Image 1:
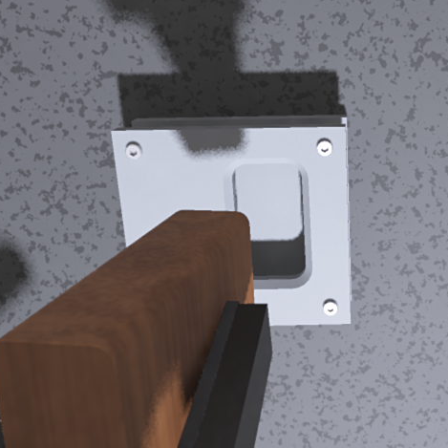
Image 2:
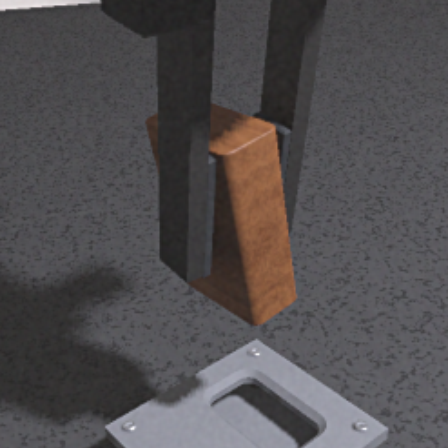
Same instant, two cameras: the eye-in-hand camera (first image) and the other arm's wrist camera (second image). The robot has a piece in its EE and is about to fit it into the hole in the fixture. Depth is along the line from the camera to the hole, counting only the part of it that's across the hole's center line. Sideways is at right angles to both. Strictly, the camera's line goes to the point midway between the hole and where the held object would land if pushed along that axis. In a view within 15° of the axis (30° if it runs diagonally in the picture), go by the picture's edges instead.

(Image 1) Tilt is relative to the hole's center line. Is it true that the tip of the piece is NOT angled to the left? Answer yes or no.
yes
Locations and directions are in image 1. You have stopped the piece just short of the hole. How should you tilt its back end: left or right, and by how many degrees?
Right, 7°
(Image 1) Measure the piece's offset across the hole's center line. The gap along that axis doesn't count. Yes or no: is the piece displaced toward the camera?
Yes
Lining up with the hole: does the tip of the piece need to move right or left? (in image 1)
Right
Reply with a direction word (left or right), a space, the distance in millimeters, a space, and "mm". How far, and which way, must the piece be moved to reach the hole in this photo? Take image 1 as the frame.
right 5.0 mm
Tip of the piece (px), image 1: (215, 284)
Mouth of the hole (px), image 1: (268, 225)
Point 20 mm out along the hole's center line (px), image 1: (255, 256)
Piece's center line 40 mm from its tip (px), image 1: (99, 420)
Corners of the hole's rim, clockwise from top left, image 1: (229, 166), (300, 164), (305, 282), (238, 283)
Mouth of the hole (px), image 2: (262, 410)
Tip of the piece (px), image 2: (239, 289)
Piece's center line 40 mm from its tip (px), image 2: (212, 151)
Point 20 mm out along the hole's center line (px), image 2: (261, 359)
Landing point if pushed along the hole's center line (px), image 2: (244, 407)
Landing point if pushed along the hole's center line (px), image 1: (255, 210)
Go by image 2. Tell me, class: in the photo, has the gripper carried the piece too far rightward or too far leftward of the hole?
It has carried it too far leftward.
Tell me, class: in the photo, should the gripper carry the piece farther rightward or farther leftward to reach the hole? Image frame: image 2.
It should carry it farther rightward.
